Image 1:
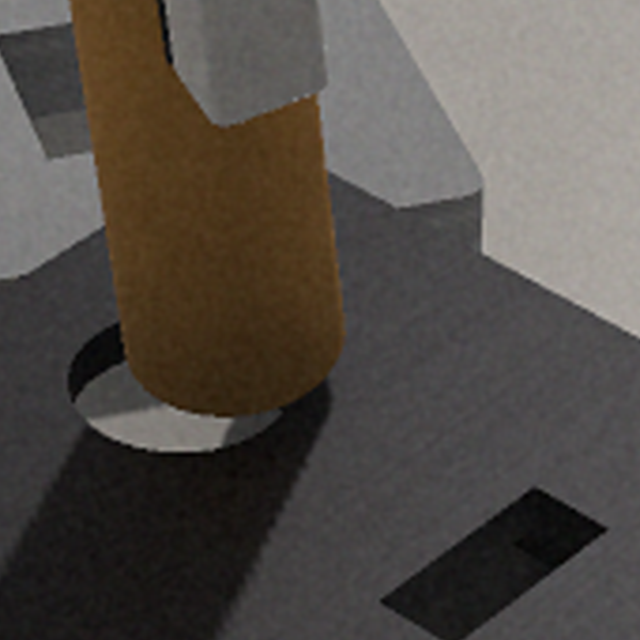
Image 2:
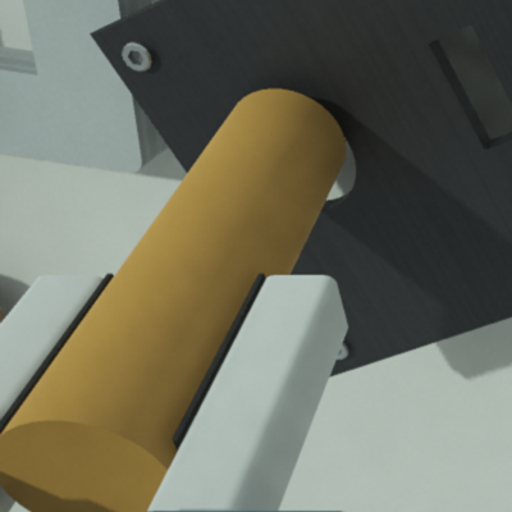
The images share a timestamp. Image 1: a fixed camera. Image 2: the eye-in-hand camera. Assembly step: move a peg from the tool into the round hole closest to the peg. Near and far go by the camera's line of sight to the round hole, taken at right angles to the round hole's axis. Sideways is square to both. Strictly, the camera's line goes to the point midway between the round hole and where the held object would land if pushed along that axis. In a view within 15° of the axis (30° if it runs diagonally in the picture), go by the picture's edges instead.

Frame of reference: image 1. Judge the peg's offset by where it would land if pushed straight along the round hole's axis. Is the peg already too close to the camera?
No
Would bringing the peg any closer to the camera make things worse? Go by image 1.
No
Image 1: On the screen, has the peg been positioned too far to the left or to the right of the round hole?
It has been positioned too far to the right.
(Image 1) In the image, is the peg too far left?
No
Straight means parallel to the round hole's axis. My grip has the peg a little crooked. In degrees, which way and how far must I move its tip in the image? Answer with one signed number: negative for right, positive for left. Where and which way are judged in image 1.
6°
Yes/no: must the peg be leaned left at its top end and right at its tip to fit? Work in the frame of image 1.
no
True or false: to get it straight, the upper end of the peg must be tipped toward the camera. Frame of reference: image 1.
False
